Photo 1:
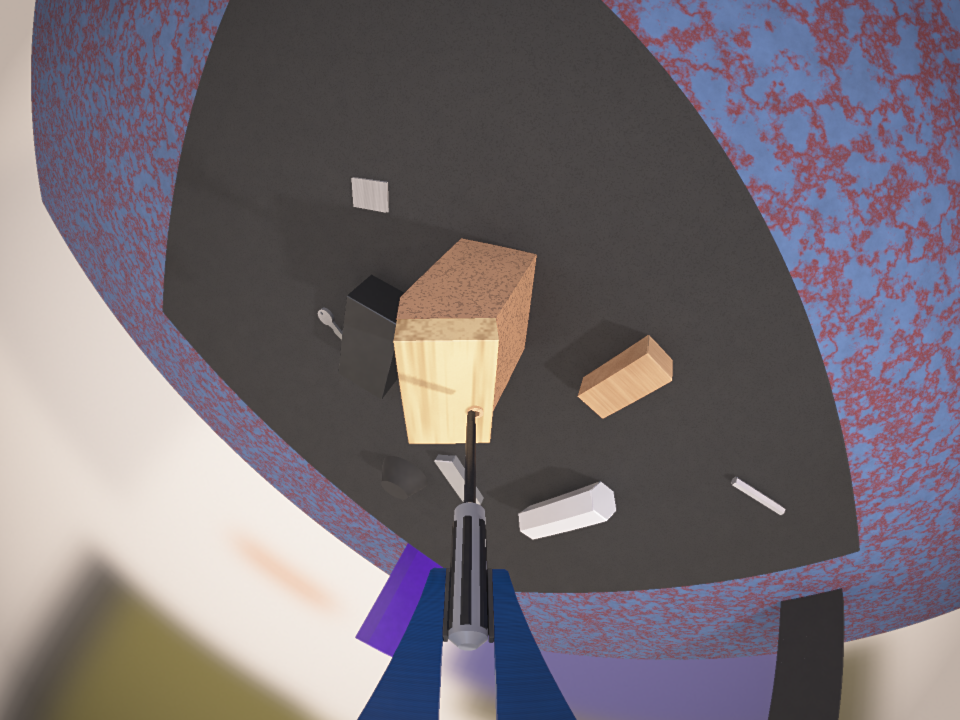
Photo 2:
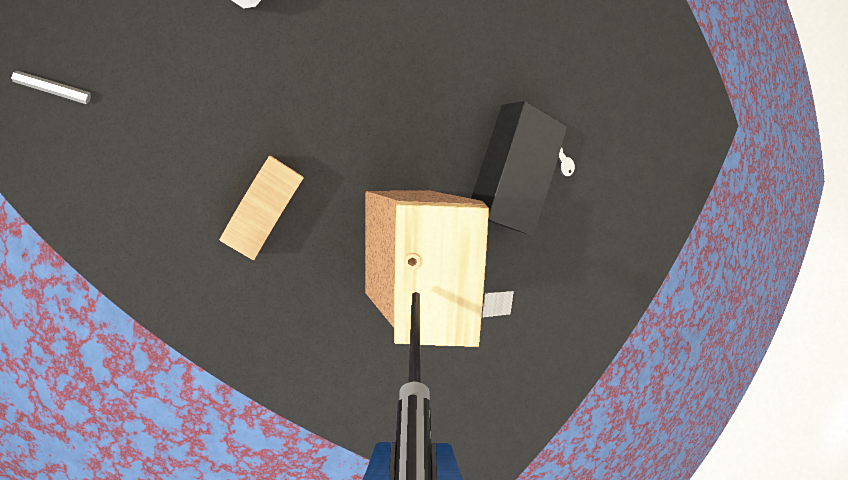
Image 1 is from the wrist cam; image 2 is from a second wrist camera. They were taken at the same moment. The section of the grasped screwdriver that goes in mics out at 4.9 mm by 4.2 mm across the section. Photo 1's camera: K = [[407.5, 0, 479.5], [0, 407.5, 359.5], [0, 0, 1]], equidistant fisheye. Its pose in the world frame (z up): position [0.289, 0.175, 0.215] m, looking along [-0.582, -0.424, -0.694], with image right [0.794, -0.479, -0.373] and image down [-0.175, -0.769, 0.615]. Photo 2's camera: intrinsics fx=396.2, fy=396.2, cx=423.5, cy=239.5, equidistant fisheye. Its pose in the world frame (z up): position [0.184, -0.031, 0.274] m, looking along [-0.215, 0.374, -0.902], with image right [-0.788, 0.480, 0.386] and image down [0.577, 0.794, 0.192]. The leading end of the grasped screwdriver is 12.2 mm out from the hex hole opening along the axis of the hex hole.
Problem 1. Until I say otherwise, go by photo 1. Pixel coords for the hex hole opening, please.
[475, 414]
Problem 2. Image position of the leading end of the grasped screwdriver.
[471, 413]
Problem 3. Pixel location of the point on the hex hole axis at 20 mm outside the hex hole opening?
[477, 442]
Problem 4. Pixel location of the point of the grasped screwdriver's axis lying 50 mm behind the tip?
[470, 481]
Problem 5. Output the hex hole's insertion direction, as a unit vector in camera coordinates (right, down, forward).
[-0.06, -0.67, 0.74]
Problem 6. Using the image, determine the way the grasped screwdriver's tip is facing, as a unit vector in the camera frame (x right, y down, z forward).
[-0.01, -0.45, 0.89]
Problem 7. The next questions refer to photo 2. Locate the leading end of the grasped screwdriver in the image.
[415, 295]
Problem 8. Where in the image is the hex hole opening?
[412, 261]
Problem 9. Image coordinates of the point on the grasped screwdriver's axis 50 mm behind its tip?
[414, 361]
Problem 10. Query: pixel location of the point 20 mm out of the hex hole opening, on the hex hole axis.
[409, 271]
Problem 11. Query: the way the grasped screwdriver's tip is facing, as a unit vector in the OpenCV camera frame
[-0.01, -0.45, 0.89]
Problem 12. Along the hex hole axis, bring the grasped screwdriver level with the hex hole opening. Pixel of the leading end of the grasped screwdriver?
[417, 287]
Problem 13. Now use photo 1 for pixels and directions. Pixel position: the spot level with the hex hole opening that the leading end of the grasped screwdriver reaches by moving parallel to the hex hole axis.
[470, 396]
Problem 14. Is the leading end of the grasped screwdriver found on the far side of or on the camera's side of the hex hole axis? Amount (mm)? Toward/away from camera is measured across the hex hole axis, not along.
Camera's side, 15 mm
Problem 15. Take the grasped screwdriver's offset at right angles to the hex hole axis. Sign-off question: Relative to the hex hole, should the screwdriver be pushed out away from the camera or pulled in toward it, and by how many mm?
Out away from the camera, 15 mm
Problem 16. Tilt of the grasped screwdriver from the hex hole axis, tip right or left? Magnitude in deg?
Right, 2°
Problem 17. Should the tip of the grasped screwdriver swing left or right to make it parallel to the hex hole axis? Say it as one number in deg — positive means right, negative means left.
-2
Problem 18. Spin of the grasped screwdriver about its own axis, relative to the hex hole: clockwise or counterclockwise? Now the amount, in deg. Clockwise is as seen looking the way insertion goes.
Unclear from this view: probably between 19° clockwise and 9° counterclockwise. A closer look or another angle would help.
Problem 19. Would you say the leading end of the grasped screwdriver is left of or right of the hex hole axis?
Left
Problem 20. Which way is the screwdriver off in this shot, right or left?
It's off to the left.
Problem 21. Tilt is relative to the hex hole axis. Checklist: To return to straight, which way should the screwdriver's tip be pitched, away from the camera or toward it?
The tip should be pitched 16° toward the camera.
